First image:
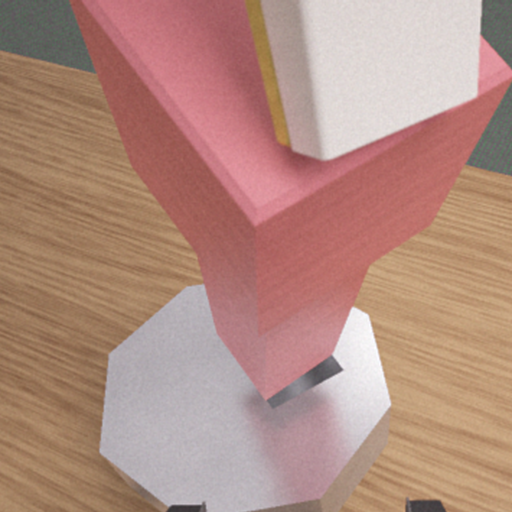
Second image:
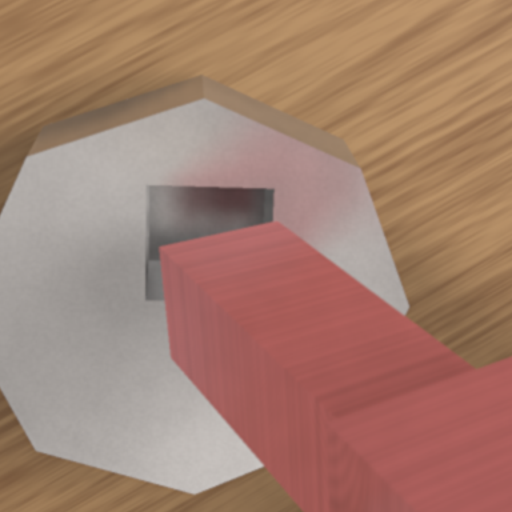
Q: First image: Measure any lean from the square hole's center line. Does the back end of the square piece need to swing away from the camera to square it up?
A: Yes
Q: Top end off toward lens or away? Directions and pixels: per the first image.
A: toward
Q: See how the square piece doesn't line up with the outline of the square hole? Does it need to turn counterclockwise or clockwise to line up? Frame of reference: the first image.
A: clockwise
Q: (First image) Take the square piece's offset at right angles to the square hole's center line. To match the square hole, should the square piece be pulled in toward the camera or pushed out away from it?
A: Pushed out
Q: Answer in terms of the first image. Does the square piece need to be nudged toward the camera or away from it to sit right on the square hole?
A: Away from it
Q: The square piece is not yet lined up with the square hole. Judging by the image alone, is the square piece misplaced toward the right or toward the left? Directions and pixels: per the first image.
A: Toward the left
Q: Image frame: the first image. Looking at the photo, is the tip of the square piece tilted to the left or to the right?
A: To the left.
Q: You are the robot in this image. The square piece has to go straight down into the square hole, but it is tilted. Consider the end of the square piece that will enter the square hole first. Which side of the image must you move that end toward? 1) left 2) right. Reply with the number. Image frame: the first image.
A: 2
